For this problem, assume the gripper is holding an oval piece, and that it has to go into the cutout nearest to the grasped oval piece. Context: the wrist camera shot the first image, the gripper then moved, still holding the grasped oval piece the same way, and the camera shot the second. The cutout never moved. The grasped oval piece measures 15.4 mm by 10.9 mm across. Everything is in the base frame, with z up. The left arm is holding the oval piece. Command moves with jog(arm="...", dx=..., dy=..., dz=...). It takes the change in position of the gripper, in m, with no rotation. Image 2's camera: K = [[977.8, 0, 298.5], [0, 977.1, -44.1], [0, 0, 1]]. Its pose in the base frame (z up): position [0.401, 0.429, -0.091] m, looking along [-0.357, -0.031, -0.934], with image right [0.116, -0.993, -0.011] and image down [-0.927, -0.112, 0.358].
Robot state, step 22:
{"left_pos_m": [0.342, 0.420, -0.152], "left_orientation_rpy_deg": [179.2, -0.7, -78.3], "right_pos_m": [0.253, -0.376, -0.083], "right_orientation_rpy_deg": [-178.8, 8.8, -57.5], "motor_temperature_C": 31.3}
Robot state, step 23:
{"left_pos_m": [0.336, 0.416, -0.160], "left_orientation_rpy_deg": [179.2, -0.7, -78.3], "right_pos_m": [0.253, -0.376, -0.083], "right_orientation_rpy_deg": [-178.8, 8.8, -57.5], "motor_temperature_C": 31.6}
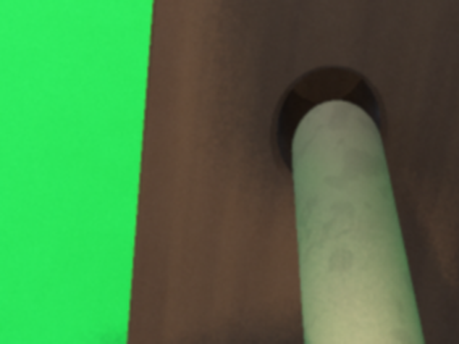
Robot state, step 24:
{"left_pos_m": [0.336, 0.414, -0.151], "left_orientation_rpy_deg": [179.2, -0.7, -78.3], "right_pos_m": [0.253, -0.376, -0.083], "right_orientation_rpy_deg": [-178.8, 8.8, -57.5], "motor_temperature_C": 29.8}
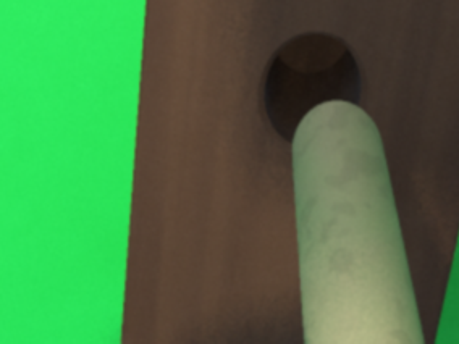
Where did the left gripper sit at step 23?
[0.336, 0.416, -0.160]

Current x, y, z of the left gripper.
[0.336, 0.414, -0.151]

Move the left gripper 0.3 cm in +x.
jog(arm="left", dx=0.003, dy=0.000, dz=0.000)
